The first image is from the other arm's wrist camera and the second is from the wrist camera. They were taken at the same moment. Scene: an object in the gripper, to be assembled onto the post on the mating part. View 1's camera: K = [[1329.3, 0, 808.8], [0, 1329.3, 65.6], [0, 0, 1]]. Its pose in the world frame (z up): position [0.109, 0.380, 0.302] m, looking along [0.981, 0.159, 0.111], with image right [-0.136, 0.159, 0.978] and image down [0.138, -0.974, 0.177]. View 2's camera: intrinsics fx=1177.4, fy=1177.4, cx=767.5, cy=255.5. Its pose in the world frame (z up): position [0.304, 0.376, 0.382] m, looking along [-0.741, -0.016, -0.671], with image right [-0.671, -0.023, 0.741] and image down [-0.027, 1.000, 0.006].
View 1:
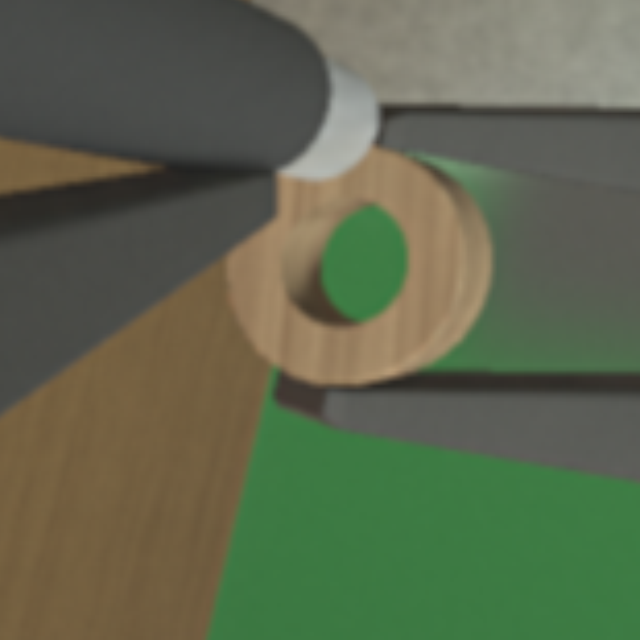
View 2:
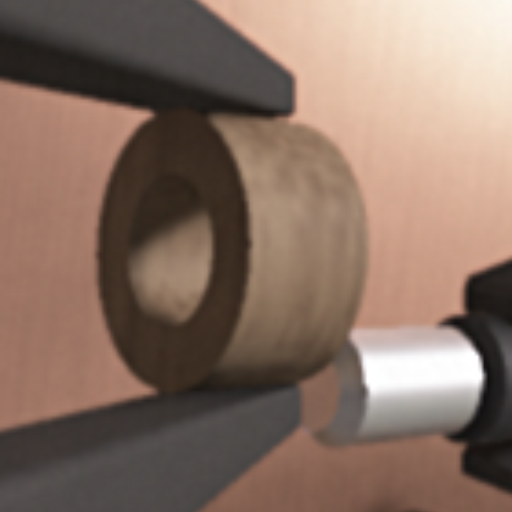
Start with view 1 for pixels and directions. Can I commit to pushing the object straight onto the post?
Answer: Not yet. Shift the object 13.4 mm toward the top of the picture and 3.4 mm further from the camera. Then guide it straight on.
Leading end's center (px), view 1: (344, 262)
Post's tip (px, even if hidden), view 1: (325, 121)
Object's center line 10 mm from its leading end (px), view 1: (376, 263)
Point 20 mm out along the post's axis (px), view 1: (387, 142)
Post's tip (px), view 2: (314, 390)
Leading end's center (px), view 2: (288, 253)
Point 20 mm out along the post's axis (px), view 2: (107, 406)
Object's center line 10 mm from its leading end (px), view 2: (185, 250)
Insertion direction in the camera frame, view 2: [0.56, 0.03, 0.83]
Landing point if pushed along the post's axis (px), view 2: (337, 254)
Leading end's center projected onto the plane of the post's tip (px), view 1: (325, 261)

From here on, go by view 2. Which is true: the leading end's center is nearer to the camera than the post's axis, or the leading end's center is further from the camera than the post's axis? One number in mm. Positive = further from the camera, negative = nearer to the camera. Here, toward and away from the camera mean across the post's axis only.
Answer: -3.8

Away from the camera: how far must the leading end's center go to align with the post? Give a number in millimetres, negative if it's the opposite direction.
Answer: 3.8
